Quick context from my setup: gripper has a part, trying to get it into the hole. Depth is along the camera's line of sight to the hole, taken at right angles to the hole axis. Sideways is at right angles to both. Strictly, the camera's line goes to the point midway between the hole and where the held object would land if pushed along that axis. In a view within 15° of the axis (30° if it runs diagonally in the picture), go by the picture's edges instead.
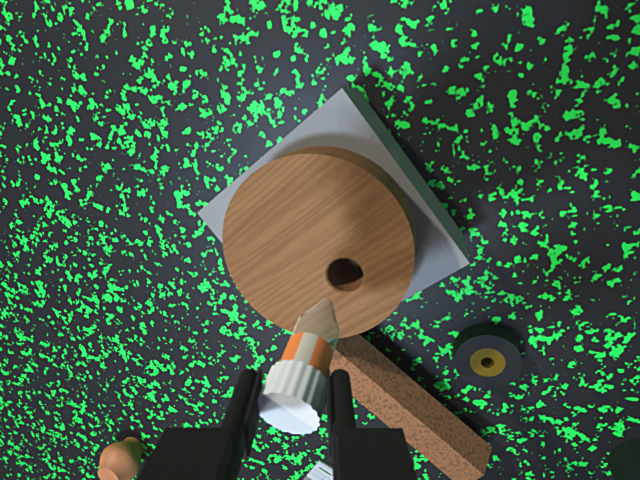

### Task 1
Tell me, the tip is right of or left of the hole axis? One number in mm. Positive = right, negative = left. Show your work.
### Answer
Tip at (327, 301), hole at (344, 275)
Gap along the axis ≈ 30.2 mm
Pushed straight in, it lands at (340, 274)
Its miss has a component of 5.1 px left
Scale that way ≈ 1.94 px/mm
Offset = 5.1 / 1.94 = 2.6 mm
Answer: -2.6

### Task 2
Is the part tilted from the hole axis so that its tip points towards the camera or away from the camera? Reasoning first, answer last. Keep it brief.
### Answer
If it were straight, the part would be seen about 31° from end-on
It's seen about 45° from end-on
Its back end leans 45 - 31 = 14° away from the camera, so its tip points towards the camera
Answer: Towards

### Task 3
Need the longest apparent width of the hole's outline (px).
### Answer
37 px

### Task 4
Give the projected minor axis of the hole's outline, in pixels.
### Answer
33 px

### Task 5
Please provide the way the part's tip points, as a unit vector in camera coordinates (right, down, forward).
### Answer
[0.25, -0.55, 0.80]

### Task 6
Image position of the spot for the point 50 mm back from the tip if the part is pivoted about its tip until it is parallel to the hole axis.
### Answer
(295, 371)
